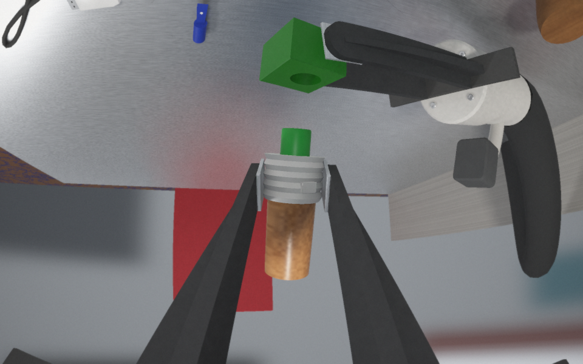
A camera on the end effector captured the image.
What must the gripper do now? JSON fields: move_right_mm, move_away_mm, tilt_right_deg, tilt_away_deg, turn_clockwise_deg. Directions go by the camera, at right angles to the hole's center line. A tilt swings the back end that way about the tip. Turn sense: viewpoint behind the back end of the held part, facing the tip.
{"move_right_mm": 2.5, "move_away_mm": -9.6, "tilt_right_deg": 0, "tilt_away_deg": -10, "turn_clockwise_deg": 0}
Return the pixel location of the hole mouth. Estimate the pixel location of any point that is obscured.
(305, 79)
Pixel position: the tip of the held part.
(296, 129)
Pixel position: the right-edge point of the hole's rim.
(321, 80)
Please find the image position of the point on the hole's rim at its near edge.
(306, 73)
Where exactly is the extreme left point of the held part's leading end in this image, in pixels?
(282, 128)
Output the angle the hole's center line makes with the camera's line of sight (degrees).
67.4°
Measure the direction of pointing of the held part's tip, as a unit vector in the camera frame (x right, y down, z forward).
[0.07, -0.99, -0.11]
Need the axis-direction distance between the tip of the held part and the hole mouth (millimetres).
22.2 mm
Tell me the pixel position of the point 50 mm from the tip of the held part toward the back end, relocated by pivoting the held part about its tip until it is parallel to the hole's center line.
(288, 233)
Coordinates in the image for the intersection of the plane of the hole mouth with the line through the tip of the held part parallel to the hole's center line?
(299, 86)
